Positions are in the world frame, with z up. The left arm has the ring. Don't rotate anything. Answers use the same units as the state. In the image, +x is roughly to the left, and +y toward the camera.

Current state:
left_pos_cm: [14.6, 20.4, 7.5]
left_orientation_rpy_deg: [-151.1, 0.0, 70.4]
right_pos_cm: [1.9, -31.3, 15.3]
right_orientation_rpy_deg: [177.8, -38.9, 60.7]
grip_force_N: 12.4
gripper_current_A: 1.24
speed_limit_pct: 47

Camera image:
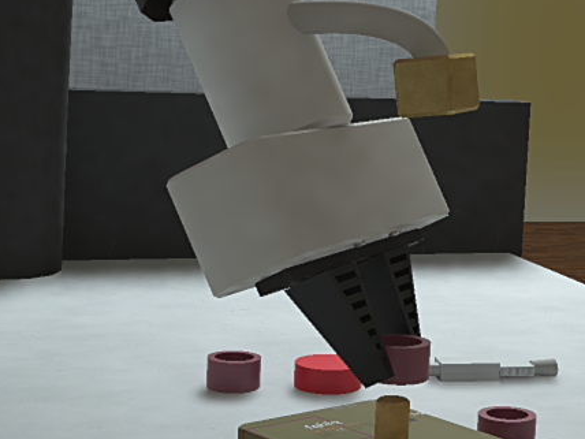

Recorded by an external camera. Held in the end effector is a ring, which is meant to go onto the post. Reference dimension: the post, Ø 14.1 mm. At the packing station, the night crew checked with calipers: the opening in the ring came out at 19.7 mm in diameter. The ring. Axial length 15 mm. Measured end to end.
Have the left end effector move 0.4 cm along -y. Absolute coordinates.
[14.6, 20.0, 7.5]
